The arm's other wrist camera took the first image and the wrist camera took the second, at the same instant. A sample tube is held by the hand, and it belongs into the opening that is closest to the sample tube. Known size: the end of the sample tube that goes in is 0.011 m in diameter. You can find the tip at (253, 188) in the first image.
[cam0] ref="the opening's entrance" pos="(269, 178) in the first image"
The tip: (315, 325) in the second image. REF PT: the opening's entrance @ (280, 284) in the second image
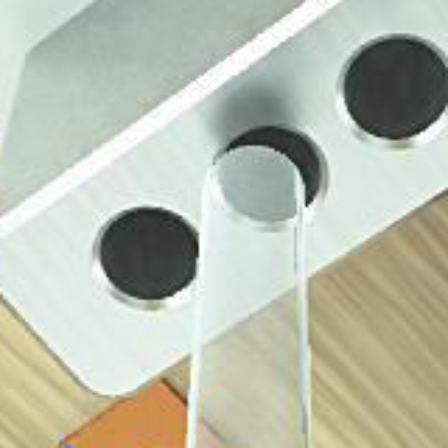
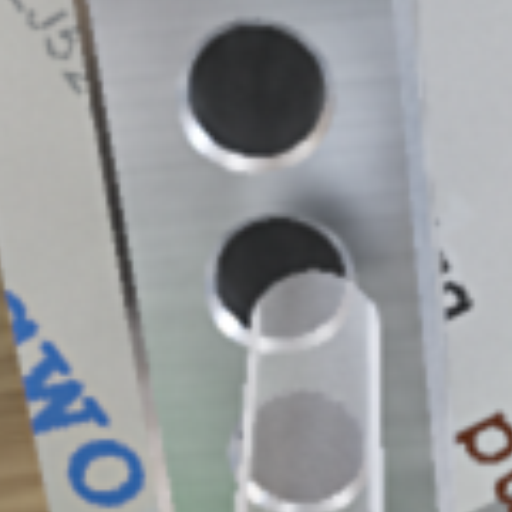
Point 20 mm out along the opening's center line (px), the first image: (269, 263)
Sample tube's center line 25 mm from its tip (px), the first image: (251, 302)
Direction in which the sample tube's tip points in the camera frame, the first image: [0.01, -0.61, 0.79]
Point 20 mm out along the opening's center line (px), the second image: (273, 392)
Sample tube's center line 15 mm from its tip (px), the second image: (312, 410)
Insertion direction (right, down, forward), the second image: [0.01, -0.61, 0.79]
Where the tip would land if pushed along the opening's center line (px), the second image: (316, 282)
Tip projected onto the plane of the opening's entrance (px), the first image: (253, 155)

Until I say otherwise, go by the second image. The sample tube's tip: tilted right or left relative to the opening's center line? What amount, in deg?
0 degrees

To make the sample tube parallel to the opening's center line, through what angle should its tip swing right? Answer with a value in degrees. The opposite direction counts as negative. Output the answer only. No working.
0

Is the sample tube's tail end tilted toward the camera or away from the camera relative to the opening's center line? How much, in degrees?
0 degrees
